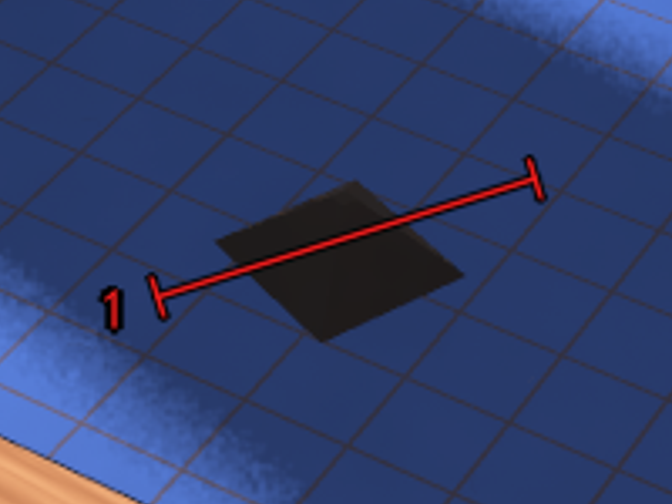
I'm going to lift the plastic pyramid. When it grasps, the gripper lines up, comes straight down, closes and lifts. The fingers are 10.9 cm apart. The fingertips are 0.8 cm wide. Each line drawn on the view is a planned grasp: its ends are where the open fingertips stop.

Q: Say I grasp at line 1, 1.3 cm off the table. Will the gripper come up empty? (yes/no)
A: yes
